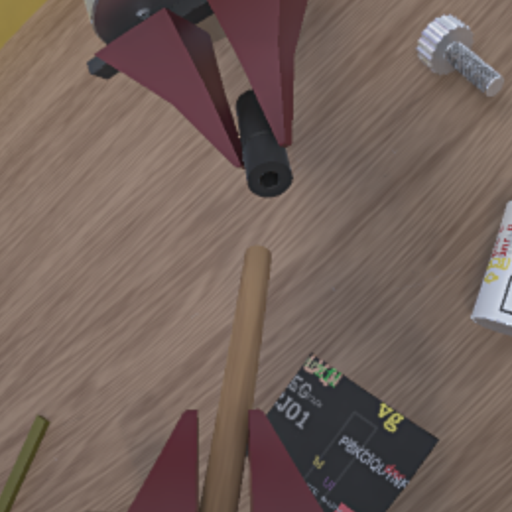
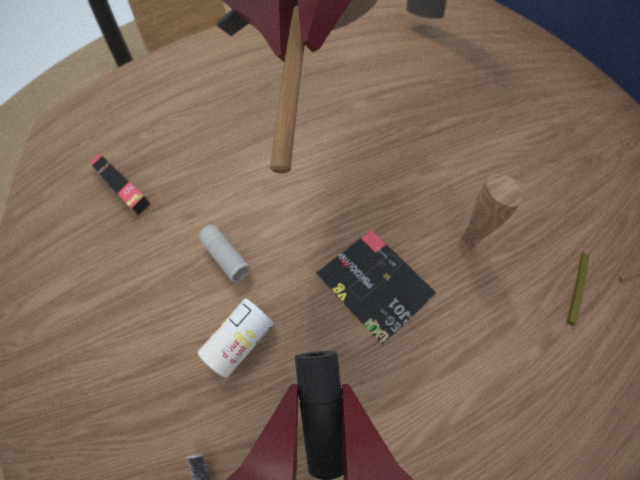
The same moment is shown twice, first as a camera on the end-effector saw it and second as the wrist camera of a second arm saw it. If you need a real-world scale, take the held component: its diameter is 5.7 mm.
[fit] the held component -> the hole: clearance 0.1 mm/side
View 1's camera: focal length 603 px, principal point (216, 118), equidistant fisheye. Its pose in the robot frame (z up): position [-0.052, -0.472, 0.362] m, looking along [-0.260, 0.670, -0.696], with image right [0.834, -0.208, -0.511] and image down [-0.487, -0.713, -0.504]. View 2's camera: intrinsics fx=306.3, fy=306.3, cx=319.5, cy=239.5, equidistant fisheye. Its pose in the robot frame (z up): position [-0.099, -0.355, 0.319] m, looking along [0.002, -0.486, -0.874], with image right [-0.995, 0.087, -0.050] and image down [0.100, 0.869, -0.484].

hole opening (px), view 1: (270, 180)
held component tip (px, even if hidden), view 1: (258, 252)
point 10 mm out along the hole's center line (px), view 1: (274, 202)
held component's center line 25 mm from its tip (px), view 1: (244, 349)
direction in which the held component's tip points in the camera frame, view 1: [0.15, -0.53, 0.84]
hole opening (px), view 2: (316, 354)
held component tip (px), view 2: (280, 171)
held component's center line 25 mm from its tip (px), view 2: (289, 93)
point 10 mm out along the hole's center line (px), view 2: (313, 323)
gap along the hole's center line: 51.5 mm
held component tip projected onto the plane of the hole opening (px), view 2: (296, 370)
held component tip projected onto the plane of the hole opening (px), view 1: (237, 117)
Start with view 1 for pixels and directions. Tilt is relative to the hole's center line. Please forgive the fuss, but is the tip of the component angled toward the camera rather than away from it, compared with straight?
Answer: No
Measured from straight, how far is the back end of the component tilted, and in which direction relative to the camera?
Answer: 3°, toward the camera
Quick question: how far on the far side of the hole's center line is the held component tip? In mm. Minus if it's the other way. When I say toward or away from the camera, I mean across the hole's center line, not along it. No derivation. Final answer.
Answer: -23.8
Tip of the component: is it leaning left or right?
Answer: Right.
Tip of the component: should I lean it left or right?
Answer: Left.
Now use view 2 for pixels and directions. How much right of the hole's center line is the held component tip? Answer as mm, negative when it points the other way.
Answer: -5.9
